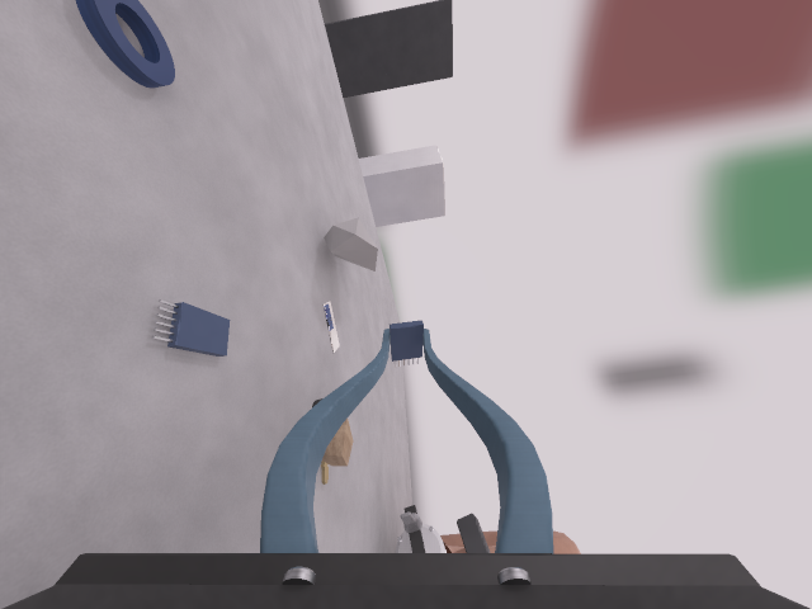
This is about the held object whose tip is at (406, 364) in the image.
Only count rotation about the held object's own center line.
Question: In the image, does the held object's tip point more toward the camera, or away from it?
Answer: Away

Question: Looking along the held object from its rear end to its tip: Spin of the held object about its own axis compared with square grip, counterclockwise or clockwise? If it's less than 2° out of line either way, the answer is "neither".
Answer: Counterclockwise
